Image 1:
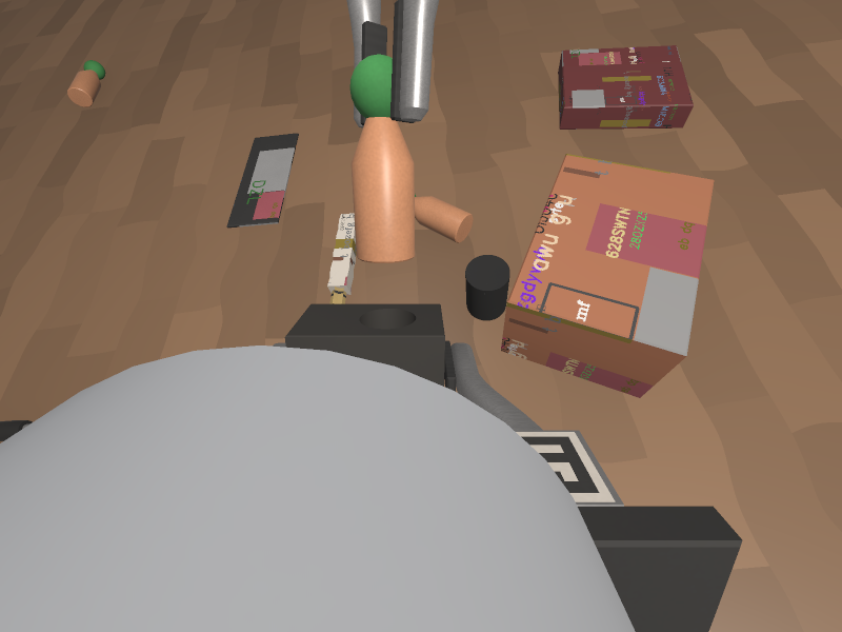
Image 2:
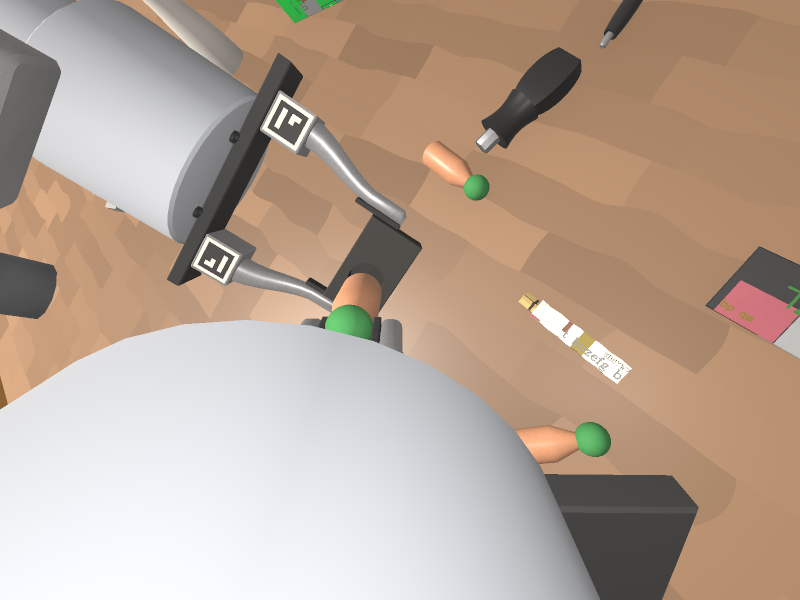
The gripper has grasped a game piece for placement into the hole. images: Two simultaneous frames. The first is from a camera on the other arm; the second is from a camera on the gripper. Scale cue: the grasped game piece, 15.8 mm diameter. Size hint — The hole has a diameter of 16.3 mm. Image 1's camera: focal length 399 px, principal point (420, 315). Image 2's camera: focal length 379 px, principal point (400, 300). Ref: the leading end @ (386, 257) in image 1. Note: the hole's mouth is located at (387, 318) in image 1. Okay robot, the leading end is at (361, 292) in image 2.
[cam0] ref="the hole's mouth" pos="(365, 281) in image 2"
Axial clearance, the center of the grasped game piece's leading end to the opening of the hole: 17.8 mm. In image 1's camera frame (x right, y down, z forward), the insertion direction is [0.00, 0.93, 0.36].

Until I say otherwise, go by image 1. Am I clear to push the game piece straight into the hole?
Yes. It's lined up and straight, so push it straight in.
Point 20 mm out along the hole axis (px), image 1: (385, 249)
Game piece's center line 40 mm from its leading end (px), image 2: (349, 328)
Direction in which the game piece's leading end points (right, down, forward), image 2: [0.00, -0.29, 0.96]
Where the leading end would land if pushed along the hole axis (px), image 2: (365, 281)
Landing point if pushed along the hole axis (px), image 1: (387, 318)
